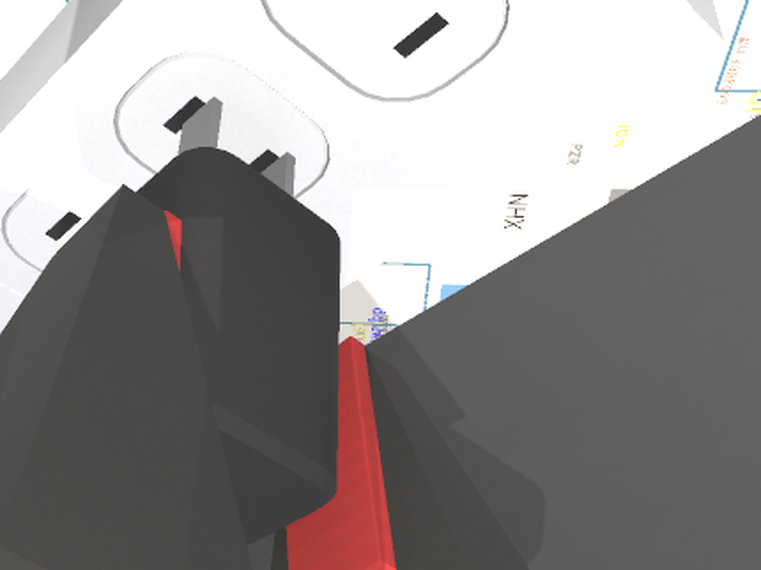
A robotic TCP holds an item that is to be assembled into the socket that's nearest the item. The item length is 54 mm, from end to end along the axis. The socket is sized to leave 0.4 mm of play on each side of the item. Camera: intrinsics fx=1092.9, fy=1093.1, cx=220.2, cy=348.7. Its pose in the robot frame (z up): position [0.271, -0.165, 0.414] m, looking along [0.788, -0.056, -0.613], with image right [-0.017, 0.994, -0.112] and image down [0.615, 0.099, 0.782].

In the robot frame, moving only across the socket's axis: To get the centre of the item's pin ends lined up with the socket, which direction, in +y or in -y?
-y

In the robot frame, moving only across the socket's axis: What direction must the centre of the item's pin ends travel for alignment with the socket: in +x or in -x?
+x

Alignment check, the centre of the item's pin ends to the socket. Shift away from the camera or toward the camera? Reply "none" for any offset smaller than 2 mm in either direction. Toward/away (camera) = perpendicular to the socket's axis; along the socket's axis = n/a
Away

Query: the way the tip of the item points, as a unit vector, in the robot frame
[0.04, -0.03, -1.00]

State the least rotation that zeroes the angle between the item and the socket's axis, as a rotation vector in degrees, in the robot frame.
[2, 2, 0]

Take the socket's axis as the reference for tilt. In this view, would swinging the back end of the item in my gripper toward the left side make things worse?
No

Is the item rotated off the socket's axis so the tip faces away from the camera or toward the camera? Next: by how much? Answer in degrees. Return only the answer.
Away, 2 deg

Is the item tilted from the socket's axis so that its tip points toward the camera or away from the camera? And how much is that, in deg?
Away, 2 deg

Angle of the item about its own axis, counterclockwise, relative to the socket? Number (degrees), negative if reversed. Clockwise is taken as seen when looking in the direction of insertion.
-1

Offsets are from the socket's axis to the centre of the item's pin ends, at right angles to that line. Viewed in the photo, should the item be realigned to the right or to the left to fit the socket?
Left

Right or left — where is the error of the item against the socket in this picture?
Right

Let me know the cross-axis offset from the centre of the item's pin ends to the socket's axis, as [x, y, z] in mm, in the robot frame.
[3.0, -2.6, 0.0]
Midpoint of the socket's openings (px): [221, 141]
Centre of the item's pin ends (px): [239, 139]
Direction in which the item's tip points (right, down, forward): [0.08, -0.76, 0.64]
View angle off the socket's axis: 42 deg
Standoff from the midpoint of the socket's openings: 2.7 mm
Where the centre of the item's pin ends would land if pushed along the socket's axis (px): [241, 126]
